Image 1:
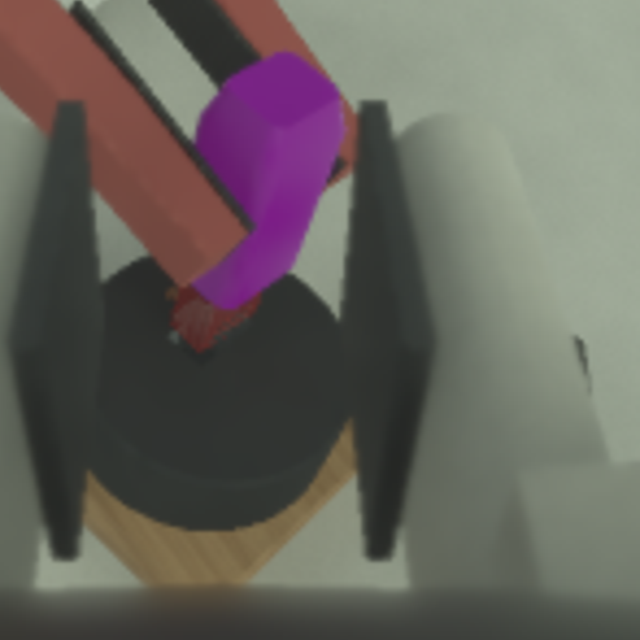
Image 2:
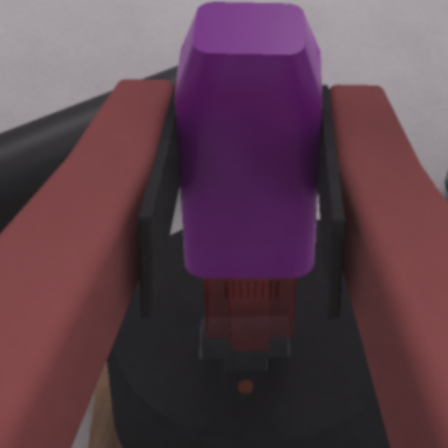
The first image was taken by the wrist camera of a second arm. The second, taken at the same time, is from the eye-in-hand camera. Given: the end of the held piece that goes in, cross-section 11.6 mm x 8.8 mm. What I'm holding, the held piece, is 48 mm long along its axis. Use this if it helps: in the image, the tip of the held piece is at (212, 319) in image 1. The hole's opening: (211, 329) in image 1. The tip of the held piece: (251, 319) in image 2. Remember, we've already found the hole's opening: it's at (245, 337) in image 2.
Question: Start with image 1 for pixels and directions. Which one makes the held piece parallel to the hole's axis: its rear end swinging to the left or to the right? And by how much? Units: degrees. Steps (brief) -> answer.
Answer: Tip at (212, 319)
30 mm back along its center line: (253, 188)
If it were straight, that would be at (254, 190)
The difference has a component of 1.6 px to the left
At about 7.67 px/mm, that's 1.6 / 7.67 = 0.2 mm
Its rear end leans asin(0.2 / 30) = 0° that way
Final answer: 0°
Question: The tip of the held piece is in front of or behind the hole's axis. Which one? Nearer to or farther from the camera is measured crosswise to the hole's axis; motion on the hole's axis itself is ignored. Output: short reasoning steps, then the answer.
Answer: Image 1: tip at (212, 319), hole at (211, 329)
Image 2: tip at (251, 319), hole at (245, 337)
Let g be the gap along the axis, d the offset away from image 1's camera, and s the offset to the right in image 1
s ≈ -0.4 mm
In image 1 it looks 1.5 mm out along the axis: 0.58 g + 0.81 d = 1.5
In image 2 it looks 2.3 mm out along the axis: 0.65 g - 0.37 d + 0.66 s = 2.3
Solving: g = 3.6 mm, d = -0.7 mm
Final answer: in front
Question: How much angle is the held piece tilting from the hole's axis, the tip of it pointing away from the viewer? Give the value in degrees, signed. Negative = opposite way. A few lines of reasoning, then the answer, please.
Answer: Tip at (212, 319)
30 mm back along its center line: (253, 188)
If it were straight, that would be at (254, 190)
The difference has a component of 2.2 px away from the viewer
At about 5.6 px/mm, that's 2.2 / 5.6 = 0.4 mm
Its rear end leans asin(0.4 / 30) = 1° that way, so its tip points toward the viewer
Final answer: -1
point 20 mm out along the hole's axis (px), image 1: (237, 250)
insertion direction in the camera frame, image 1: [-0.19, 0.63, 0.76]
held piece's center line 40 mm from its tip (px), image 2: (250, 85)
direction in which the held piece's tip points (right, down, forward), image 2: [-0.07, 0.79, 0.62]
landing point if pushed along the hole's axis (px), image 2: (250, 336)
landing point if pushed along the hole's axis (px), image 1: (208, 332)
